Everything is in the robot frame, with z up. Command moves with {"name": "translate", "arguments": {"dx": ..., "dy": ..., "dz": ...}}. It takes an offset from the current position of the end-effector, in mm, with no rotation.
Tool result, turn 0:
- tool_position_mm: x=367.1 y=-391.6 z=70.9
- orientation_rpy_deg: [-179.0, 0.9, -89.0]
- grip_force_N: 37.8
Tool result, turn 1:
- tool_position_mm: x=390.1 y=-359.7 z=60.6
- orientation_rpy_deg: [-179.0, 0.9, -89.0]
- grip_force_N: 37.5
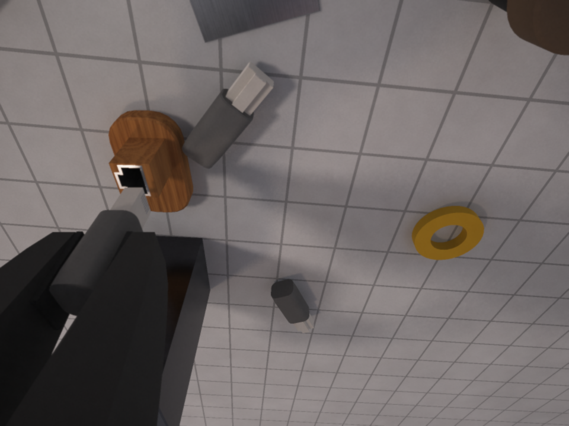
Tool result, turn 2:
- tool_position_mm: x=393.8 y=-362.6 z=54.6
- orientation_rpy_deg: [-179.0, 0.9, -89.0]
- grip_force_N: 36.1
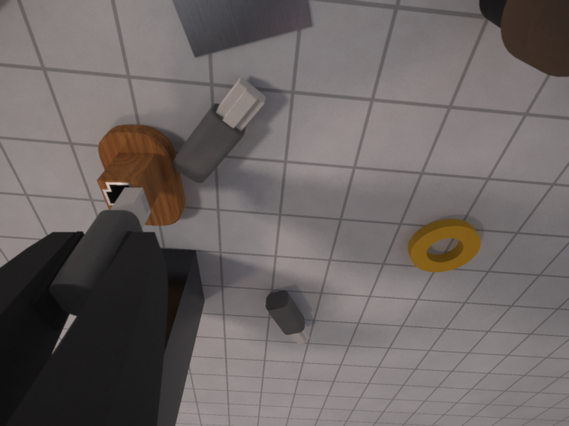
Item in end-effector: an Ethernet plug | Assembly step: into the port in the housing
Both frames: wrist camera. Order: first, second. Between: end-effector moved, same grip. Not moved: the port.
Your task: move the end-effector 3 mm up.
{"name": "translate", "arguments": {"dx": 0.0, "dy": 0.0, "dz": 3.0}}

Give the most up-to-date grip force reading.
36.1 N

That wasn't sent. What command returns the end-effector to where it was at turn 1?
{"name": "translate", "arguments": {"dx": -3.7, "dy": 2.9, "dz": 6.0}}
